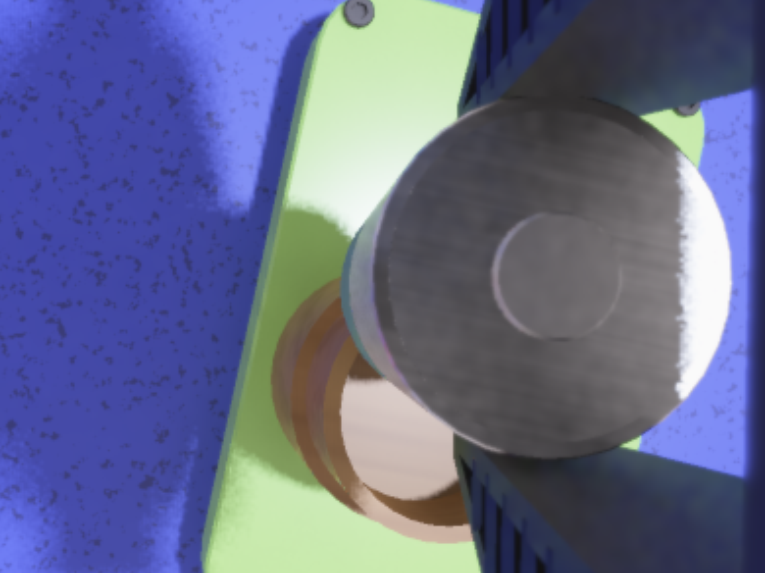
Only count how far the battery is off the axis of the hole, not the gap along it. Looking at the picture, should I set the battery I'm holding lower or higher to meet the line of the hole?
lower

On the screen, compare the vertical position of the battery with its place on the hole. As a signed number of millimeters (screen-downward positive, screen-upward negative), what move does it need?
+14 mm

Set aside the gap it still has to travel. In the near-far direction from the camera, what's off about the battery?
It's too near the camera.

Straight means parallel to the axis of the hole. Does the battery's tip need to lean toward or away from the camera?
It needs to lean toward the camera.

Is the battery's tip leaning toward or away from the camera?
It's leaning away from the camera.

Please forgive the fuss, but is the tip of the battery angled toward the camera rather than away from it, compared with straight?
No
